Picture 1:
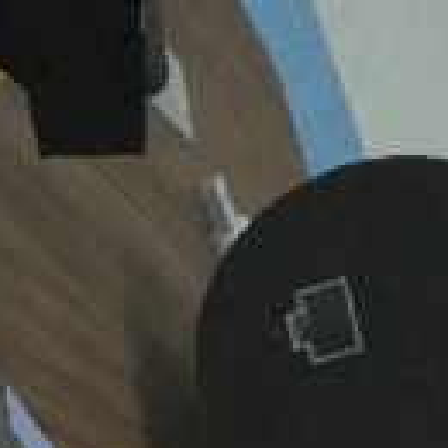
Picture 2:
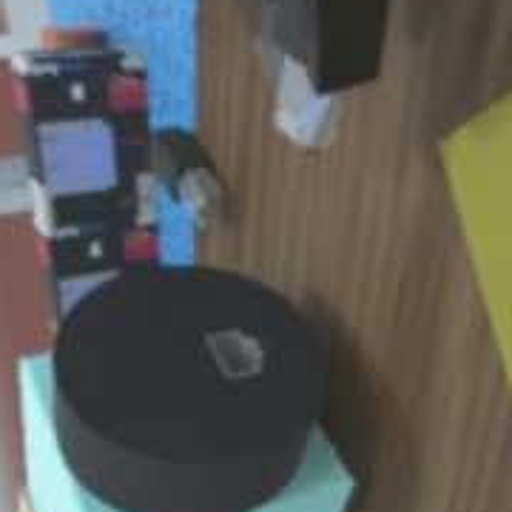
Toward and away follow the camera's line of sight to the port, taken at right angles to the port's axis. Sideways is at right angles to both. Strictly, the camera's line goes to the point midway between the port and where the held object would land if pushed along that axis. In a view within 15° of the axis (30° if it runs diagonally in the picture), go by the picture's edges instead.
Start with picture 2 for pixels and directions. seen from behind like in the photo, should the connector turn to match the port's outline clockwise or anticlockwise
anticlockwise
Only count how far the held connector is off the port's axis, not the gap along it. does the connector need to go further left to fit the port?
yes
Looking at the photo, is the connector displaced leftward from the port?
No
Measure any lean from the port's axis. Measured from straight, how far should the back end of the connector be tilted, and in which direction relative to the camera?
11°, toward the camera
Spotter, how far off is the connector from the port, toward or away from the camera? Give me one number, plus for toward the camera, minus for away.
-2.9 mm
